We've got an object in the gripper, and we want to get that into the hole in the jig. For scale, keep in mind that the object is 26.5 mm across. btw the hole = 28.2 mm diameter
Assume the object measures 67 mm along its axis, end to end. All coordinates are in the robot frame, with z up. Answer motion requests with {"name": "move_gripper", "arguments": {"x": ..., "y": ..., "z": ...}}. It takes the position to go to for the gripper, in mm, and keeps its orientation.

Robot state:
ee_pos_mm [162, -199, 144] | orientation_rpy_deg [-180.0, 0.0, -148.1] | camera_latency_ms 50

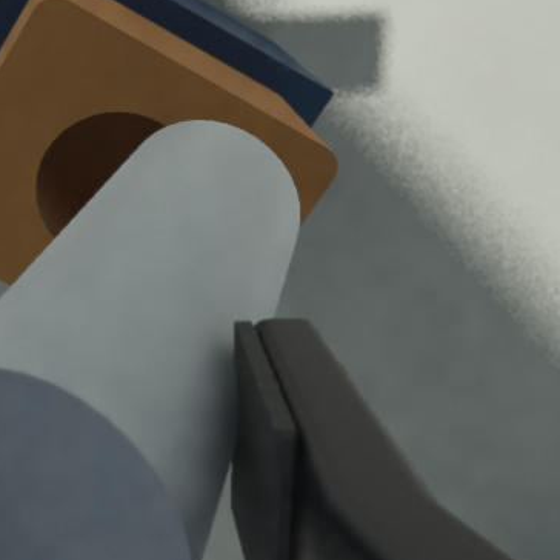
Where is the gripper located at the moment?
[162, -199, 144]
